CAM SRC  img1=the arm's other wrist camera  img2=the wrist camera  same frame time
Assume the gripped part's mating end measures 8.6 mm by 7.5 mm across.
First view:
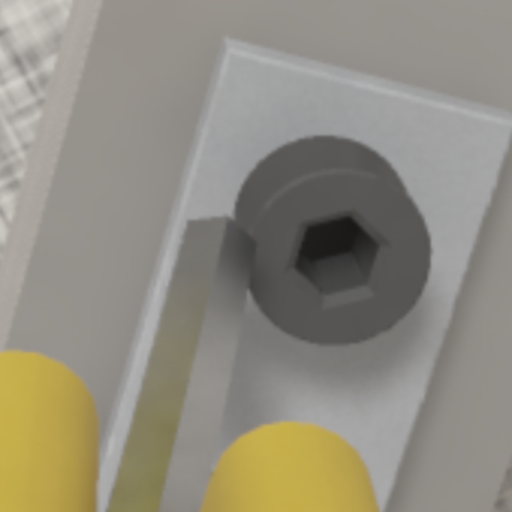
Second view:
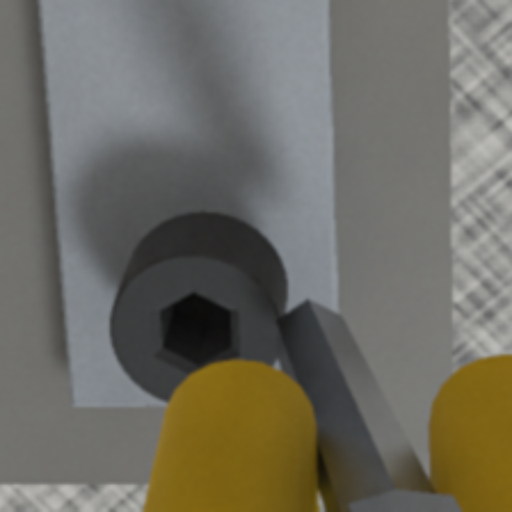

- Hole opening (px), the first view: x=338, y=259
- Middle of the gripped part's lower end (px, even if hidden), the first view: x=217, y=245
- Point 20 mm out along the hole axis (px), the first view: x=373, y=342
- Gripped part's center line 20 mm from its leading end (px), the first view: x=188, y=365
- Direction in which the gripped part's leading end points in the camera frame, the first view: [0.20, -0.40, 0.89]
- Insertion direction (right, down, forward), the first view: [-0.02, -0.22, 0.98]
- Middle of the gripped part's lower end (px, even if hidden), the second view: x=309, y=335
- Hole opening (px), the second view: x=195, y=333
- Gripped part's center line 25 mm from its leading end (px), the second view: x=334, y=397
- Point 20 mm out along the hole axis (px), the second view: x=170, y=428
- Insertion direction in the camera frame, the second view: [0.04, -0.26, 0.96]
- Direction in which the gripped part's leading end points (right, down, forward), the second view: [-0.11, 0.00, 0.99]
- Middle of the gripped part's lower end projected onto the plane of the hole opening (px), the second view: x=310, y=325
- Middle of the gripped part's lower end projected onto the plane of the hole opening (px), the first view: x=215, y=236
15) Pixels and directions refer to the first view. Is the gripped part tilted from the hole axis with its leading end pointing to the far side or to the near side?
Near side
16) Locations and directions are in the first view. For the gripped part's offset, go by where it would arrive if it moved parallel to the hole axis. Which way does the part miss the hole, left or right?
left
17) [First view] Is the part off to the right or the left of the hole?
It's off to the left.
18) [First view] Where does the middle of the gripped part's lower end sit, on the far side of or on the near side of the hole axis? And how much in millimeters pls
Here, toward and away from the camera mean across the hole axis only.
6.7 mm to the near side
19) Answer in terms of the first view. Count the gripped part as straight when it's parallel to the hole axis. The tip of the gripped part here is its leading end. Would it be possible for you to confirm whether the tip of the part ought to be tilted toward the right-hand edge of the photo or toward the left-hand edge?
It ought to be tilted toward the left-hand edge.
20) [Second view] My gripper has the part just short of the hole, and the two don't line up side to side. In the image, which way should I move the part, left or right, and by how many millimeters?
Left, 12.8 mm
